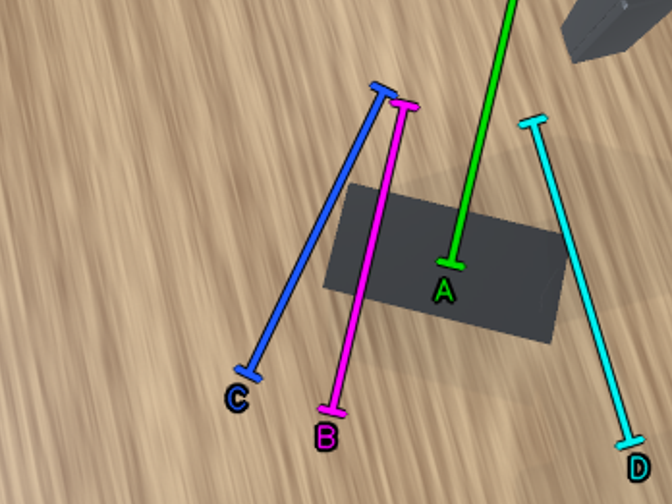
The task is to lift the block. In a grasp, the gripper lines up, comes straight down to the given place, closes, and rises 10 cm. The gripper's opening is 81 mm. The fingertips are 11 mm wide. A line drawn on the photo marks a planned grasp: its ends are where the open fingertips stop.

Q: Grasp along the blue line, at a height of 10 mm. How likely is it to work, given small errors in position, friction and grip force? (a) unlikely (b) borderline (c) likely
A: a
